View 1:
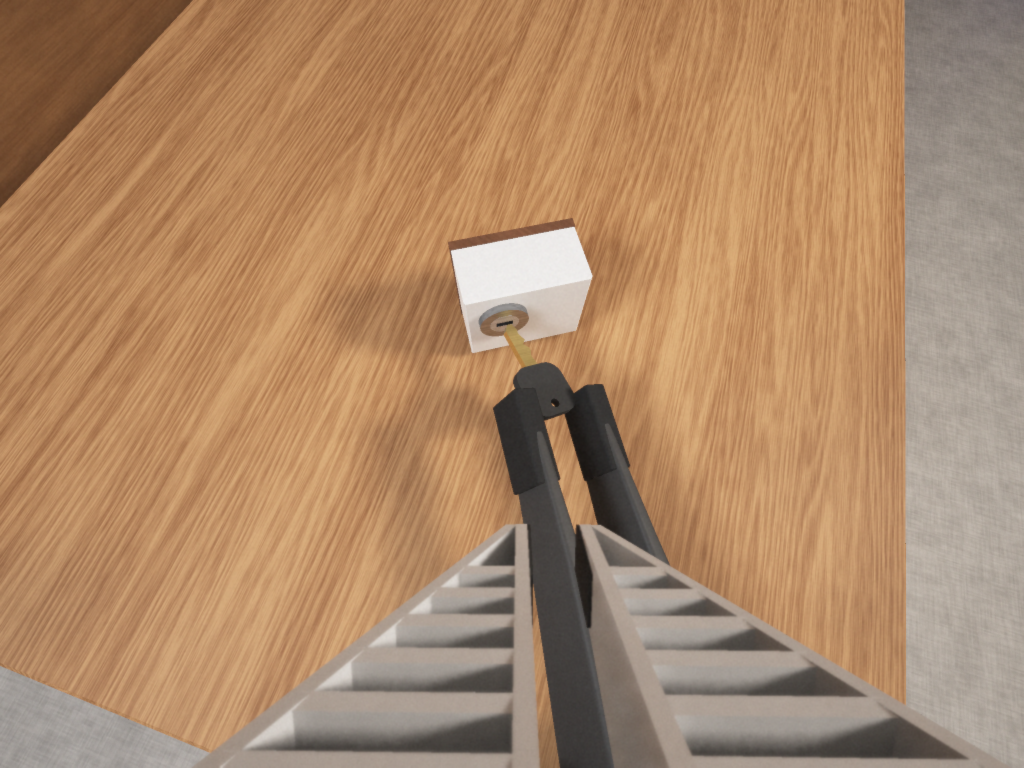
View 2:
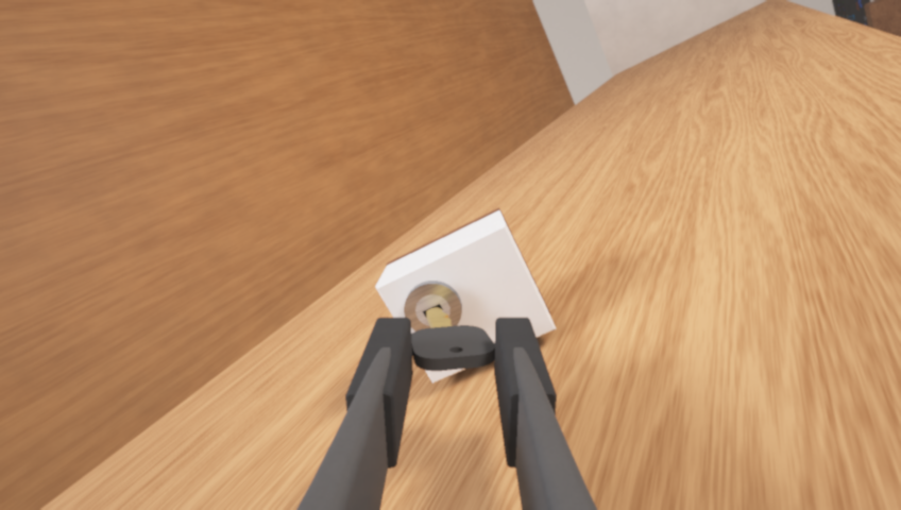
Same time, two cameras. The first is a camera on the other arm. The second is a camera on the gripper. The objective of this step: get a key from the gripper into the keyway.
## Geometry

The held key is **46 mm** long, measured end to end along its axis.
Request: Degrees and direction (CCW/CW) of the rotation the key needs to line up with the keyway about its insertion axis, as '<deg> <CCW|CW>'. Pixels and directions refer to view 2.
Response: 26.7 CCW

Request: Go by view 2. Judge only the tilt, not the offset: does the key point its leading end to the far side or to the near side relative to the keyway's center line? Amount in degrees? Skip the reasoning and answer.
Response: 7.4° to the far side

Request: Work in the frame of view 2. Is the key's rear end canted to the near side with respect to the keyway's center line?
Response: yes

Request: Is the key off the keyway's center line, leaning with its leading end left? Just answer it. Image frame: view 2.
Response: yes

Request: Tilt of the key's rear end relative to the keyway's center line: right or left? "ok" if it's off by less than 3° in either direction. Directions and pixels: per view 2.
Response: right

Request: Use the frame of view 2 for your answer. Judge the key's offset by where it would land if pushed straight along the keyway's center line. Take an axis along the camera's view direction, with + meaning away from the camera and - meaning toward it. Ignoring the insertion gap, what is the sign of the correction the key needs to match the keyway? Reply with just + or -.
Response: +

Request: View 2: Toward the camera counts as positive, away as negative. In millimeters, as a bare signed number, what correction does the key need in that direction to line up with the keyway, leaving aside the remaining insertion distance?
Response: -0.7
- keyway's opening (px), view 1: (504, 323)
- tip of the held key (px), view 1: (508, 326)
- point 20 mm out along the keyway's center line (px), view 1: (515, 363)
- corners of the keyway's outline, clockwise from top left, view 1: (496, 323), (512, 320), (512, 323), (496, 327)
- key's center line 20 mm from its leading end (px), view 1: (529, 363)
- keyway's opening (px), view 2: (432, 310)
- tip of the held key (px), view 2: (435, 311)
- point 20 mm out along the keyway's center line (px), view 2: (428, 334)
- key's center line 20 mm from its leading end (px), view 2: (443, 329)
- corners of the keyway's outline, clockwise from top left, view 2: (422, 311), (439, 303), (443, 310), (426, 318)
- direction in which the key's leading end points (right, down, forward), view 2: [-0.20, -0.19, 0.96]
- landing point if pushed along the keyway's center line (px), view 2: (435, 309)
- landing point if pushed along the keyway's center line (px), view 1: (507, 323)

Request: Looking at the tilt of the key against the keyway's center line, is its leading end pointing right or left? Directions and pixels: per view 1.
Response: left

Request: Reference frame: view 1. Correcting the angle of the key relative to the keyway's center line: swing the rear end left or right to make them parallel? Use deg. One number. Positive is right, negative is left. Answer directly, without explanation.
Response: -13.1

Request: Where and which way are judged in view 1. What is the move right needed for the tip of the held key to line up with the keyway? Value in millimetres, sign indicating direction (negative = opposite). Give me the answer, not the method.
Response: -1.2
